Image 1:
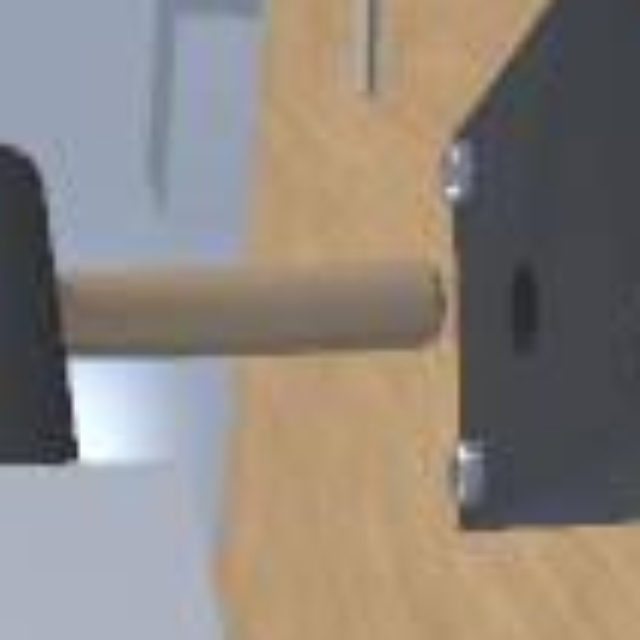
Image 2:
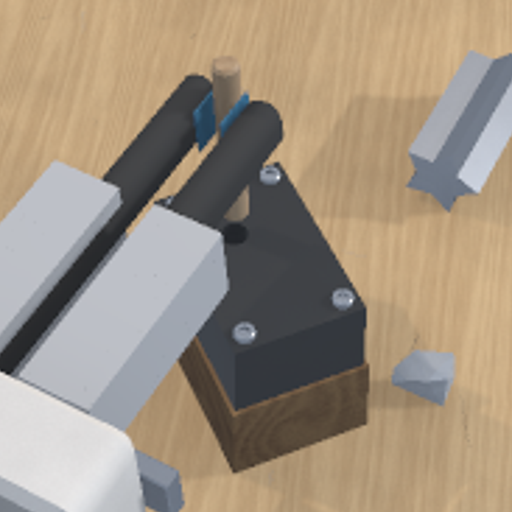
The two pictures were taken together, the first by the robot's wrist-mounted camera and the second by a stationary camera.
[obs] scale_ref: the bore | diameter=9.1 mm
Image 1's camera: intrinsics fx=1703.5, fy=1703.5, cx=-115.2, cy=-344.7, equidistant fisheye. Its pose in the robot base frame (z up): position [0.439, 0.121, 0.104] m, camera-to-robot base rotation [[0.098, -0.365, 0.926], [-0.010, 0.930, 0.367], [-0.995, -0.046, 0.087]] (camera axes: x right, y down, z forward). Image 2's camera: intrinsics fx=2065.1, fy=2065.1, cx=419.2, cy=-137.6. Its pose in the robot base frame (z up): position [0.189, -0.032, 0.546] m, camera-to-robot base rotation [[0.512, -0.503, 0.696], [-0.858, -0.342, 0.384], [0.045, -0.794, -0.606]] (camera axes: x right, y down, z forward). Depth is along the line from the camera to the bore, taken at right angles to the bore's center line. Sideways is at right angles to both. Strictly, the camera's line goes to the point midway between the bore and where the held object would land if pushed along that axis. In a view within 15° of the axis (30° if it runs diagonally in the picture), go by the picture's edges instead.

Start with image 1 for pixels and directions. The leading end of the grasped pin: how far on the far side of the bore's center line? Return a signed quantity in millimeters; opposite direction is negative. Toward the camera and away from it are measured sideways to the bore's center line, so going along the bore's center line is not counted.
1.4

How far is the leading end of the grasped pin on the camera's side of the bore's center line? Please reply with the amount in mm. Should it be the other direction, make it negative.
-1.4

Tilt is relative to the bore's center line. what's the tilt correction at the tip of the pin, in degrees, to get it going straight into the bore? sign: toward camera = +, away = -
+3°

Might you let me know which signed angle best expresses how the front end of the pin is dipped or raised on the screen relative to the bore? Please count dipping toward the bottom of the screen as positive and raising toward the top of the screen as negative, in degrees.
-3°

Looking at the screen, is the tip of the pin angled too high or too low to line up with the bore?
Too high
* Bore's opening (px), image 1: (523, 311)
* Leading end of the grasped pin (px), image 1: (435, 303)
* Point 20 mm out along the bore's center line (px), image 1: (313, 312)
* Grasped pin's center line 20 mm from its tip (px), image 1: (224, 311)
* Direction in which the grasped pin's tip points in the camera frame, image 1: [1.00, 0.02, -0.02]
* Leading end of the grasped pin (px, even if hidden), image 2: (235, 212)
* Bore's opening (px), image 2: (234, 234)
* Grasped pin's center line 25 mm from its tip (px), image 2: (232, 159)
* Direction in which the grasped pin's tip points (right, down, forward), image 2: [-0.01, 0.75, 0.66]
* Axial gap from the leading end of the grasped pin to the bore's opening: 8.2 mm
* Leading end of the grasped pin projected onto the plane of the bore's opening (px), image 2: (236, 230)
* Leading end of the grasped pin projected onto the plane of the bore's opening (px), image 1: (518, 302)

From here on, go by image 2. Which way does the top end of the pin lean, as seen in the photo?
Left
